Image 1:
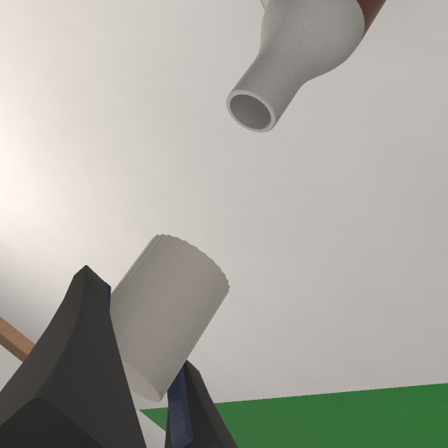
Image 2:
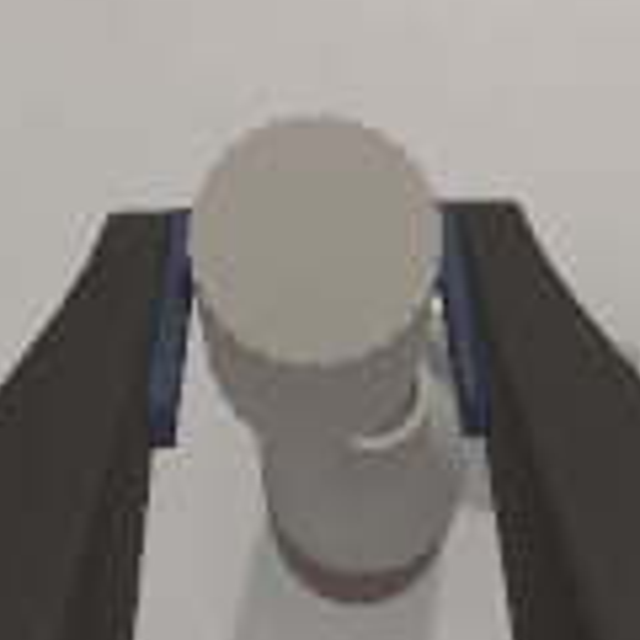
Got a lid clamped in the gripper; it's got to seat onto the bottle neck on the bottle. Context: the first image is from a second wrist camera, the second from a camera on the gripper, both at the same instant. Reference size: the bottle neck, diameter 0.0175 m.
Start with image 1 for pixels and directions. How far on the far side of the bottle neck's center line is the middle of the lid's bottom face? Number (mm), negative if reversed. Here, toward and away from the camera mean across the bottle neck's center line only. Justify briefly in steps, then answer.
Image 1: leading end at (189, 265), bottle neck at (250, 112)
Image 2: leading end at (314, 335), bottle neck at (370, 384)
Let g be the gap along the axis, d the offset away from image 1's camera, and s the offset to the right in image 1
s ≈ 10.1 mm
In image 1 it looks 40.9 mm out along the axis: 0.78 g + 0.63 d - 0.02 s = 40.9
In image 2 it looks 4.3 mm out along the axis: 0.23 g + 0.84 d - 0.5 s = 4.3
Solving: g = 56.1 mm, d = -4.2 mm
Answer: -4.2
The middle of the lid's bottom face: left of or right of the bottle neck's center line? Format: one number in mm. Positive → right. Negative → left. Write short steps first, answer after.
Leading end at (189, 265), bottle neck at (250, 112)
Gap along the axis ≈ 56.3 mm
Pushed straight on, it lands at (282, 122)
Its miss has a component of 32.9 px right
Scale that way ≈ 3.25 px/mm
Offset = 32.9 / 3.25 = 10.1 mm
Answer: 10.1
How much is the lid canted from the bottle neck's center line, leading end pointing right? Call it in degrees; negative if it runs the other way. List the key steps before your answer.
Leading end at (189, 265)
20 mm back along its center line: (145, 329)
If it were straight, that would be at (147, 330)
The difference has a component of 1.5 px left
At about 4.23 px/mm, that's 1.5 / 4.23 = 0.4 mm
Its tail end leans asin(0.4 / 20) = 1° that way, so its leading end points right
Answer: 1
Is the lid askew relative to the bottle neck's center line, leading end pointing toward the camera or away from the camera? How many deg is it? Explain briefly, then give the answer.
If it were straight, the lid would be seen about 66° from end-on
It's seen about 67° from end-on
Its tail end leans 67 - 66 = 1° away from the camera, so its leading end points toward the camera
Answer: Toward, 1°
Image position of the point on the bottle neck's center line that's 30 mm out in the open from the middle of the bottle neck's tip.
(202, 178)
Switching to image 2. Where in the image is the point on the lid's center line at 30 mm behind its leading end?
(315, 238)
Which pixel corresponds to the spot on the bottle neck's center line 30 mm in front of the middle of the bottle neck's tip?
(375, 326)
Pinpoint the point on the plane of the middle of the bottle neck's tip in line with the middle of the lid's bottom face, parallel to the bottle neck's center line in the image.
(317, 445)
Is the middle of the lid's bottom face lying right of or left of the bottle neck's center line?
Left
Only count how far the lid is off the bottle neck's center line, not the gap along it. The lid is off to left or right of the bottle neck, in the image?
Left
